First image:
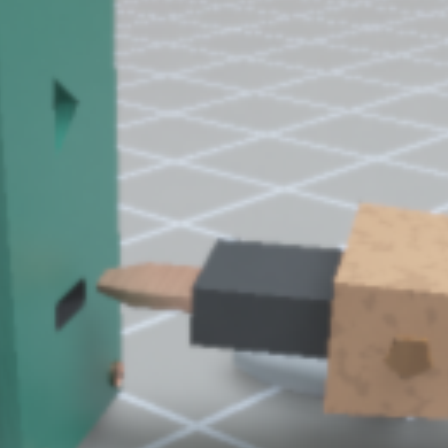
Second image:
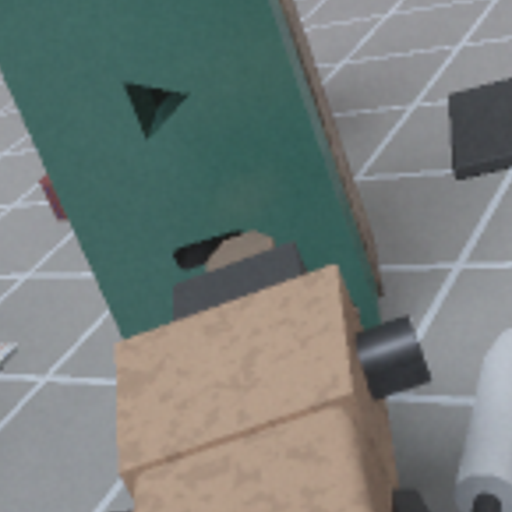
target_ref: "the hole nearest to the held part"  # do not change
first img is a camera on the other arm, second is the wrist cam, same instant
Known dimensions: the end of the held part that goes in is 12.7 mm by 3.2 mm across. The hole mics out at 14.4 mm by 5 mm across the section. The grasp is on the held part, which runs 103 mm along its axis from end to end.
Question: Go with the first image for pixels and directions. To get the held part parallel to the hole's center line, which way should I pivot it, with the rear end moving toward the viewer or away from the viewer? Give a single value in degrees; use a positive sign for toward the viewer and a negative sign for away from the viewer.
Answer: 4
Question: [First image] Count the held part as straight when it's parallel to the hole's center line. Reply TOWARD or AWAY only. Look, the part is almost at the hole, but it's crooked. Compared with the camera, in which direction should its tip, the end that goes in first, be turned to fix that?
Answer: AWAY
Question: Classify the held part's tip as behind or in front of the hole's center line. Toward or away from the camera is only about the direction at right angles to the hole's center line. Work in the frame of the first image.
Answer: Behind
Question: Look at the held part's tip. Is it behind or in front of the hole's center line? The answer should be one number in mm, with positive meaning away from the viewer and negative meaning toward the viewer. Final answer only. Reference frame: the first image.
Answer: 5
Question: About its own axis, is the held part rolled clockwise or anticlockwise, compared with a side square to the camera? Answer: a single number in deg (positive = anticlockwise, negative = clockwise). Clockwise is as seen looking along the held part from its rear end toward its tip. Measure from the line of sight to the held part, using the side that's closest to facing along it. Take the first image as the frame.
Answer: 23
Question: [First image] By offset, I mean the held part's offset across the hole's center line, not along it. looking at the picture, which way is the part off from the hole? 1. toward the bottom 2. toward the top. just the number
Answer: 2
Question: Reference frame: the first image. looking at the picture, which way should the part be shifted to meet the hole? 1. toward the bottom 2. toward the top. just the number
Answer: 1
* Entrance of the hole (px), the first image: [70, 304]
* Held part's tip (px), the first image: [102, 280]
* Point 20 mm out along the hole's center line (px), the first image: [189, 316]
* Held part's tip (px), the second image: [240, 239]
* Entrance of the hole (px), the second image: [211, 250]
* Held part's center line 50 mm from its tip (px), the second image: [254, 403]
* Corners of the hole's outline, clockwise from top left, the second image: [170, 249], [243, 228], [252, 250], [180, 272]
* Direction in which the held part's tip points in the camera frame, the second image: [-0.02, -0.41, 0.91]
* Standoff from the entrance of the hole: 3 mm
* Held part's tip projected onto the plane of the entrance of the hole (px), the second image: [240, 231]
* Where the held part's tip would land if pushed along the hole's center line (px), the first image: [83, 279]
